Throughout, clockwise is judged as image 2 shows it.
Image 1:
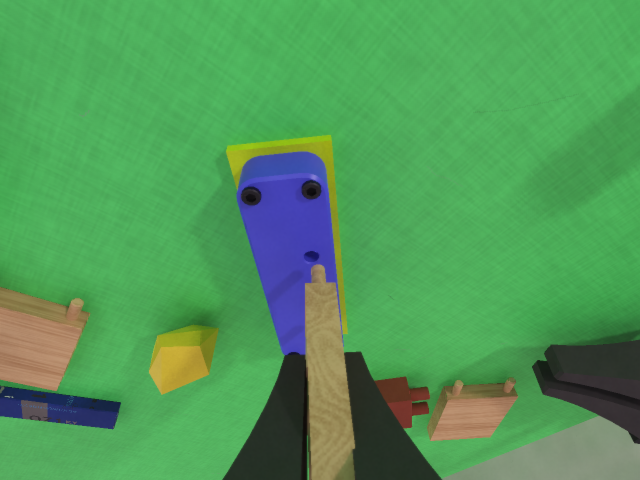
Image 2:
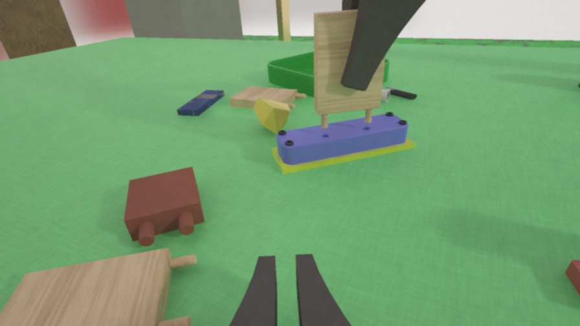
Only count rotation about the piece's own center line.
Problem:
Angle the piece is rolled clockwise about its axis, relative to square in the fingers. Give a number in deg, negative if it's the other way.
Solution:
+3
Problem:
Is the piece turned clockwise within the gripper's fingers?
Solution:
yes
